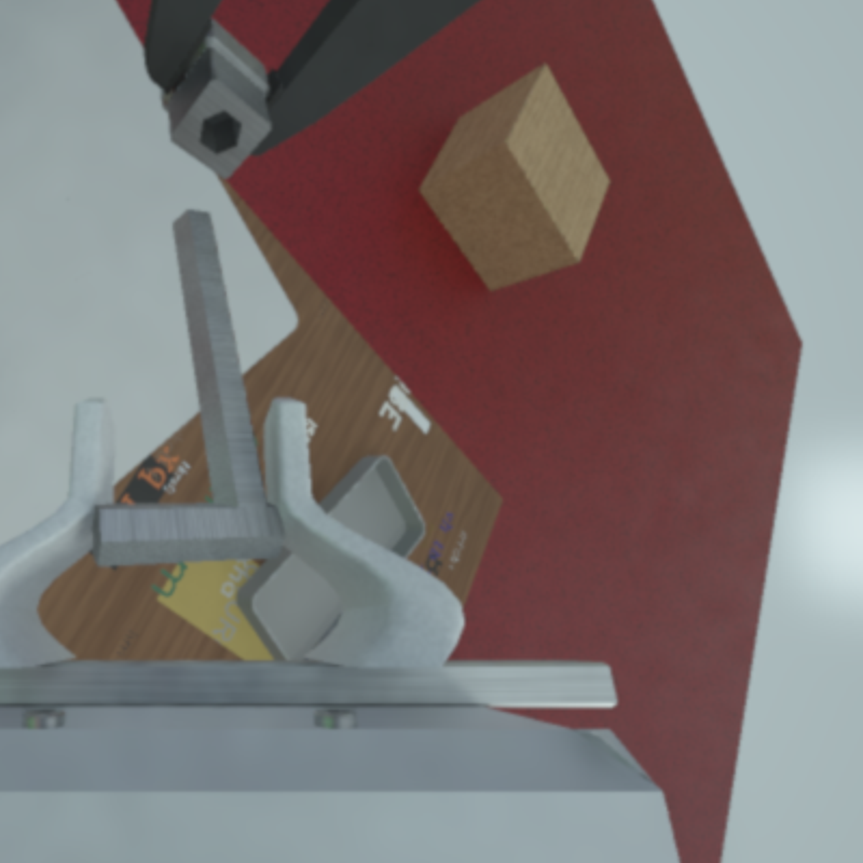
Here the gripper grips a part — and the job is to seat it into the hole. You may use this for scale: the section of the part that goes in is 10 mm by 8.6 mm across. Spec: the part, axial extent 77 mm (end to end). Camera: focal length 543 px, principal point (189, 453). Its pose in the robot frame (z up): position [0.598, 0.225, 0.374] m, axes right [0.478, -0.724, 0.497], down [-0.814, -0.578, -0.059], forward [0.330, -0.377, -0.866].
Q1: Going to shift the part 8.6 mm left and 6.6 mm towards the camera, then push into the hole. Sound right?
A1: No. That move goes the wrong way. Swing the part's rear end 3 degrees left and 3 degrees towards the camera, pivoting on its tip. Turn it 21 degrees clockwise, as seen from its rear end. Move the part 8.6 mm right and 6.6 mm towards the camera. Then push it straight in.

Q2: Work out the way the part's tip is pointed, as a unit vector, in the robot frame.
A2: [0.81, 0.45, -0.37]

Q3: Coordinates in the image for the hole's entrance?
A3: (220, 133)

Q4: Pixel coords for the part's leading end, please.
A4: (193, 224)

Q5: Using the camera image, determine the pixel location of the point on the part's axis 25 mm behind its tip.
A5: (208, 312)

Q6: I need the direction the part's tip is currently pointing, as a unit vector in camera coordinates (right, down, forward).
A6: [-0.12, -0.90, 0.42]

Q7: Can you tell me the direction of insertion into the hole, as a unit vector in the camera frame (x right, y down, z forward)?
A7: [-0.06, -0.88, 0.47]

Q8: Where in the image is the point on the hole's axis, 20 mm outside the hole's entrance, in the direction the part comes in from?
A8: (228, 189)

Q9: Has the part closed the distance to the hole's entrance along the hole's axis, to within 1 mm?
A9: No

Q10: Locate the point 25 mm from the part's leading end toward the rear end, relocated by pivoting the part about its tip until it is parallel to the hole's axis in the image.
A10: (200, 308)

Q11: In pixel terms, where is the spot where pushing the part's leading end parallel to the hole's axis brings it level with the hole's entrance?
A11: (187, 165)

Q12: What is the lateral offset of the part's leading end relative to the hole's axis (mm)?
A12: 10.8
